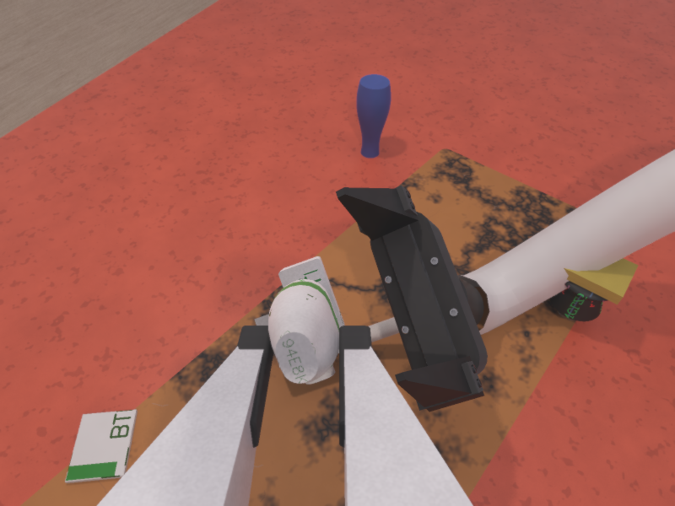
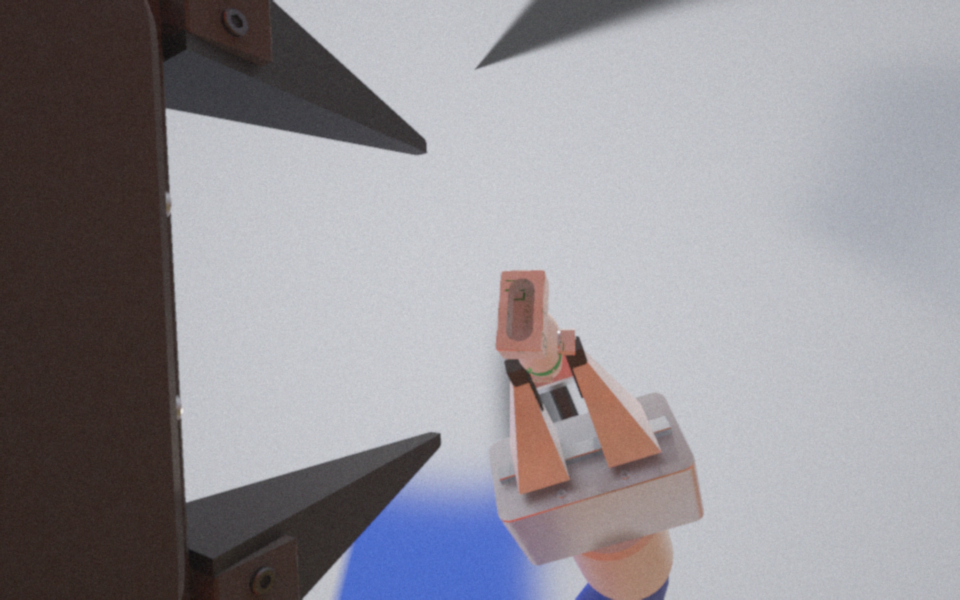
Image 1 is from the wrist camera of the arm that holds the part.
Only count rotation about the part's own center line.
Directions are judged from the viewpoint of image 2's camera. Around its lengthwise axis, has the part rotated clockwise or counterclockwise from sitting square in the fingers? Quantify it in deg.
clockwise, 20°

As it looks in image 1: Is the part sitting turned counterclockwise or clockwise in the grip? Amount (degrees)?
counterclockwise, 20°

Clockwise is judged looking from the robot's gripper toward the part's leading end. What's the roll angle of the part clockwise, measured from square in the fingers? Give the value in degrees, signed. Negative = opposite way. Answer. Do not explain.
-20
